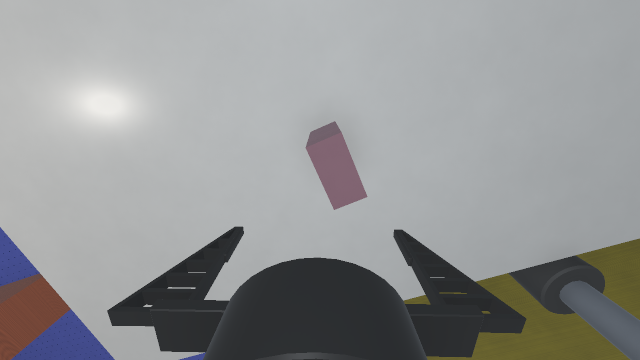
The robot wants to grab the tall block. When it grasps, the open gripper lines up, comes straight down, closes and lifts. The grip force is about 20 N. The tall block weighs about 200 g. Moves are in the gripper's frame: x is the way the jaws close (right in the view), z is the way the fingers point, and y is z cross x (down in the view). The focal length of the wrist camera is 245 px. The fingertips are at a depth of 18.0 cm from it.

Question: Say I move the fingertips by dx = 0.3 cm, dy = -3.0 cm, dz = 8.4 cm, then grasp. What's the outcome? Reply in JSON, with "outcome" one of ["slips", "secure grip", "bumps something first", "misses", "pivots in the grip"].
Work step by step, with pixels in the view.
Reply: Open fingertips: [269, 162] and [377, 164]
Their height above the table: 6.7 cm
Way in: clear.
The fingers overlap it by 3.5 cm from their tips.
Width at the pads: 4.2 cm
Once gripped, the pads press on it about 15° from head-on.
Weight: about 200 g
Center of mass: [334, 159], 0.1 cm horizontally from the middle of where it's gripped
The pads can hold that.
Answer: {"outcome": "secure grip"}
